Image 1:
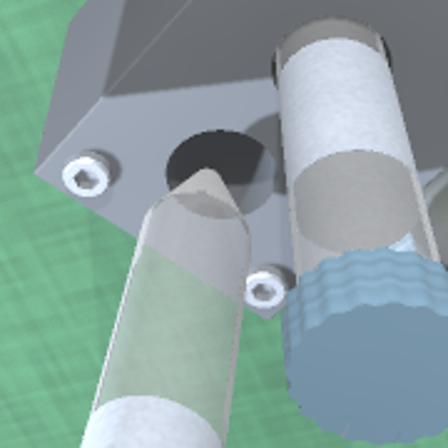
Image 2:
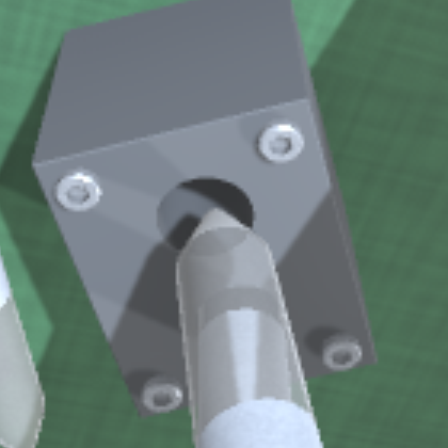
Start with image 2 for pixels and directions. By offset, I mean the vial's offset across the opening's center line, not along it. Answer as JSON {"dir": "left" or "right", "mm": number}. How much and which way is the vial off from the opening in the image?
{"dir": "right", "mm": 1.5}
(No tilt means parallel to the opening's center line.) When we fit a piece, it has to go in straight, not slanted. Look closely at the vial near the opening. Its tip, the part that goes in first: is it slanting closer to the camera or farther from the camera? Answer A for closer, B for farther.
B
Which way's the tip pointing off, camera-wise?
Away from the camera.
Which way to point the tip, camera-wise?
Toward the camera.
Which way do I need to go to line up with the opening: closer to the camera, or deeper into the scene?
Deeper into the scene.
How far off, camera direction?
1.1 mm too close to the camera.
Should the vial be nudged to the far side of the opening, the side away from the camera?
Yes
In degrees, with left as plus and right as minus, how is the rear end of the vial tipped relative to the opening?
-5.2°
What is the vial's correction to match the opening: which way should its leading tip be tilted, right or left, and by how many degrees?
Right, 5.2 degrees
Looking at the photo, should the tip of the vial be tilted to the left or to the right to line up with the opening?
To the right.
